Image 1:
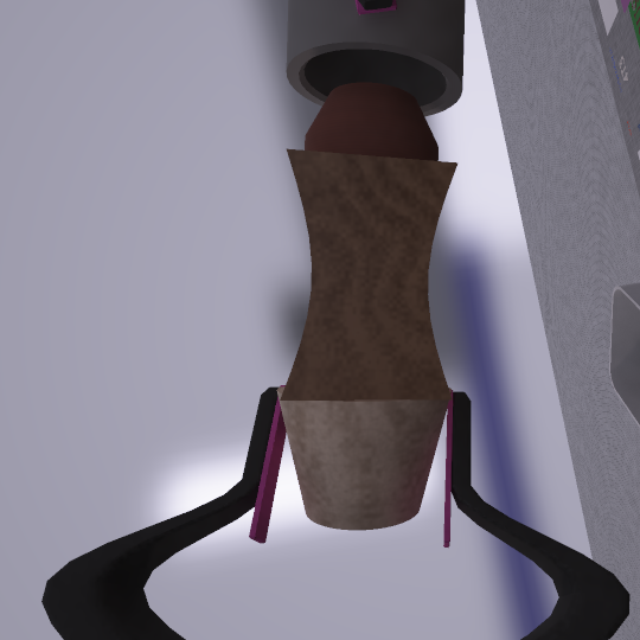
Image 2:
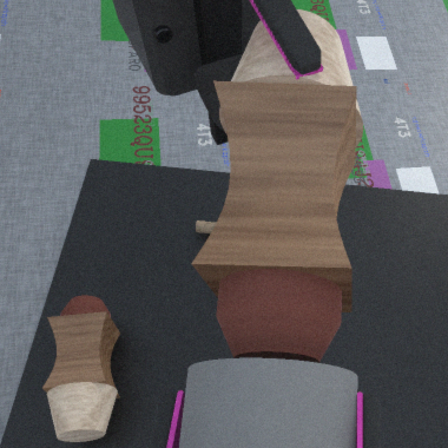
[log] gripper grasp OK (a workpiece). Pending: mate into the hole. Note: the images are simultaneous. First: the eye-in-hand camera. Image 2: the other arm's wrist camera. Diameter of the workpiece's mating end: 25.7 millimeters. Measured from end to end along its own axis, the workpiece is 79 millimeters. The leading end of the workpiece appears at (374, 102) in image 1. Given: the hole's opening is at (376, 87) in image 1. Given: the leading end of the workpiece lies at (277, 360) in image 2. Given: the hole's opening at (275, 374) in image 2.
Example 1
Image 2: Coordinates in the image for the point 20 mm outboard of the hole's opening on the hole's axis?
(281, 282)

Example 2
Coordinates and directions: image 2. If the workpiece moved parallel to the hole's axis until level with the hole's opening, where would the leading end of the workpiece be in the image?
(276, 374)

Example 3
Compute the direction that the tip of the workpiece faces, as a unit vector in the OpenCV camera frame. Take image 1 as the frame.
[0.02, -1.00, 0.00]

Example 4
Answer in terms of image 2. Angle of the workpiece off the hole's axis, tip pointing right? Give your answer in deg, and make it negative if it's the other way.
0

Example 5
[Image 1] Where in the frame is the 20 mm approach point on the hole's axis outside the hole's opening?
(373, 189)

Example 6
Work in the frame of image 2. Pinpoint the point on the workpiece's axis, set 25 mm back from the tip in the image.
(284, 248)

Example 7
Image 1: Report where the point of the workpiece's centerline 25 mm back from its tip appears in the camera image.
(370, 229)

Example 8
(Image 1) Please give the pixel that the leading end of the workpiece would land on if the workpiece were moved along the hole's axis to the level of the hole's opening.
(374, 87)

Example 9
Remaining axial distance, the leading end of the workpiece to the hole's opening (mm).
2.9 mm
